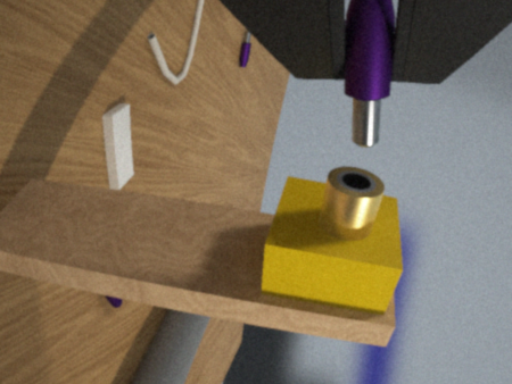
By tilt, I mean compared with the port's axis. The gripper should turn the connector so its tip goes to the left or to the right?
So the tip goes to the left.
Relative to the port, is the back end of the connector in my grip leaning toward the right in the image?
No
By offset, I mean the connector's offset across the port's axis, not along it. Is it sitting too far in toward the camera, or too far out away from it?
Too far out away from it
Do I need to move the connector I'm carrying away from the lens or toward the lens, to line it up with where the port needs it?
I need to move it toward the lens.
